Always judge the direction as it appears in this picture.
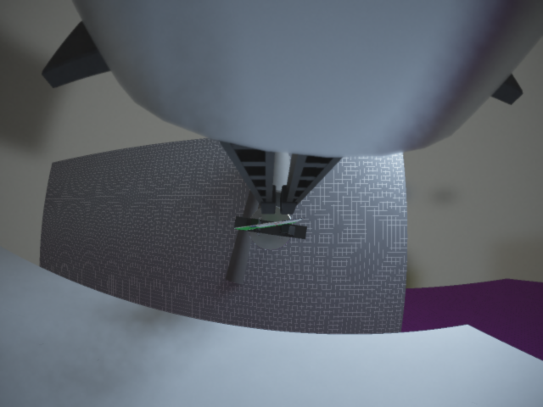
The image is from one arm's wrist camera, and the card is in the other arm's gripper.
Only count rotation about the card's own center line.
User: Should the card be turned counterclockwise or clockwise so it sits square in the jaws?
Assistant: Clockwise
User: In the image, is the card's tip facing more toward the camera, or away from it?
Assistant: Toward
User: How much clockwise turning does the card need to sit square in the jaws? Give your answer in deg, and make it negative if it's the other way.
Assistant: 17
